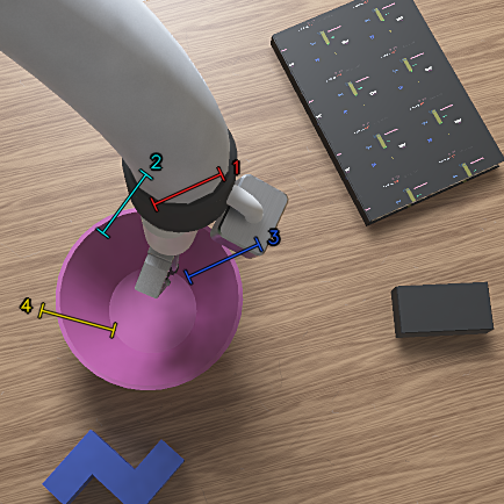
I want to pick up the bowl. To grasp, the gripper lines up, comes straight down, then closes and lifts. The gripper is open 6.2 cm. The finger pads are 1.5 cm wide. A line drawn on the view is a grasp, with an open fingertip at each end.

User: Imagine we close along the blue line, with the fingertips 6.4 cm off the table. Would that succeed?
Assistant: No
